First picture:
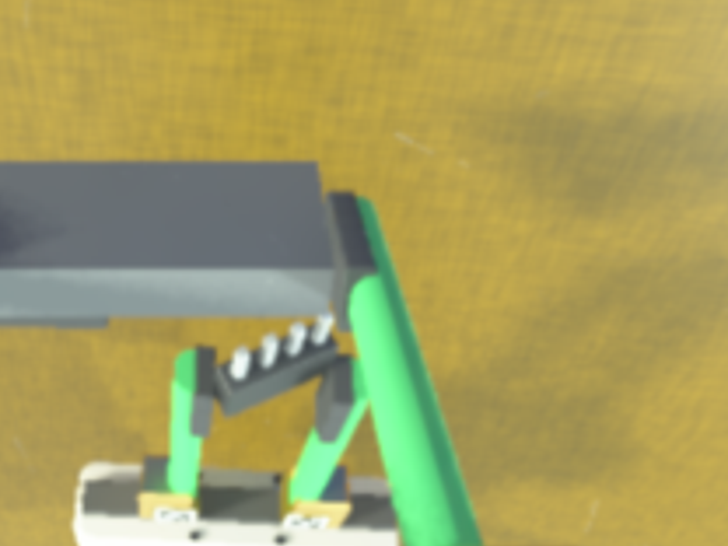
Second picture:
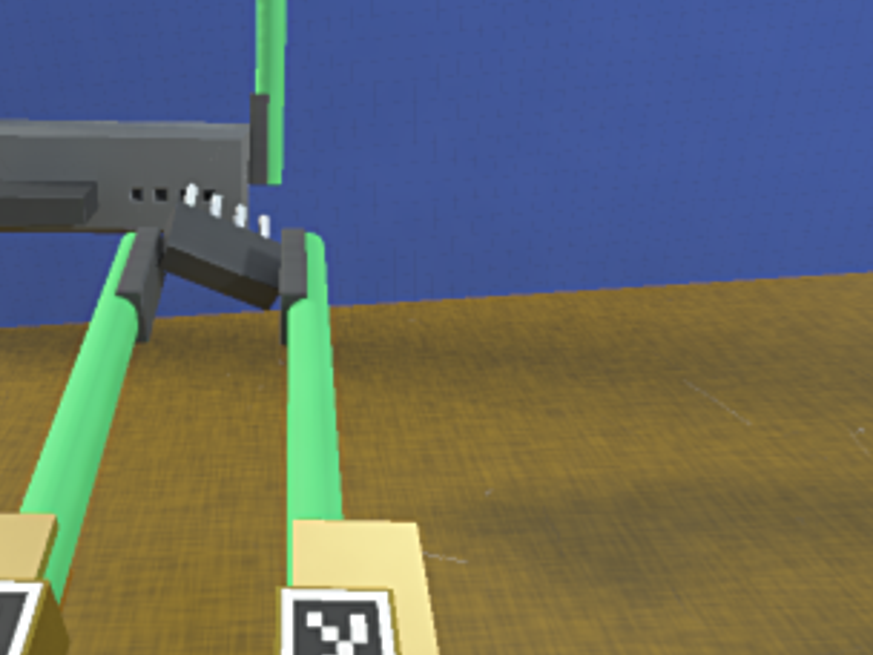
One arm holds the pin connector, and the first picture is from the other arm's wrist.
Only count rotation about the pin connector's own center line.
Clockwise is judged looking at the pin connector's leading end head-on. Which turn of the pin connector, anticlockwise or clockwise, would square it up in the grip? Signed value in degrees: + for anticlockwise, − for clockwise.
-27
